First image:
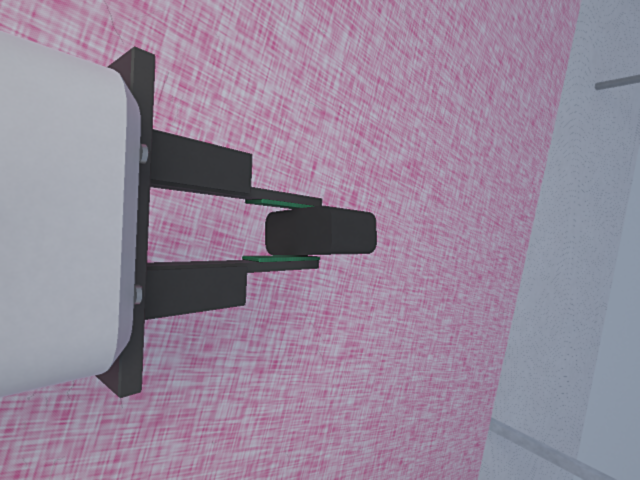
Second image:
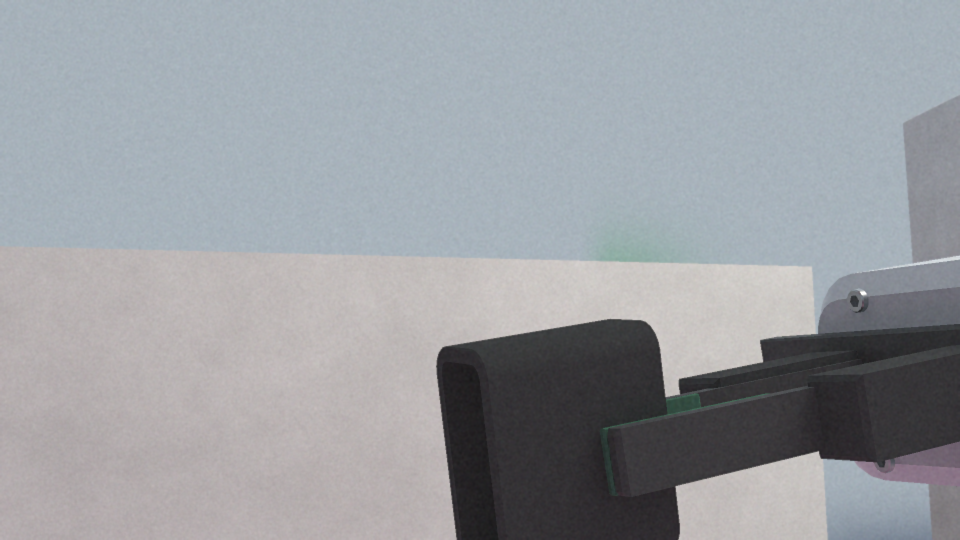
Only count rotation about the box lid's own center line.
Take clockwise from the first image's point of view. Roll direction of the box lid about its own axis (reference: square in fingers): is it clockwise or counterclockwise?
Counterclockwise
